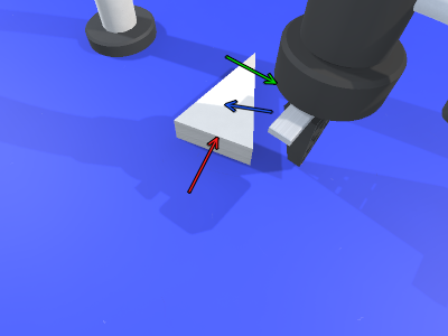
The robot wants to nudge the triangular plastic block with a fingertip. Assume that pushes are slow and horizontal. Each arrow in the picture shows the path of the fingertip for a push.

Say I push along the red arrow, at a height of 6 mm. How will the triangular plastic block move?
It slides along with almost no turn.
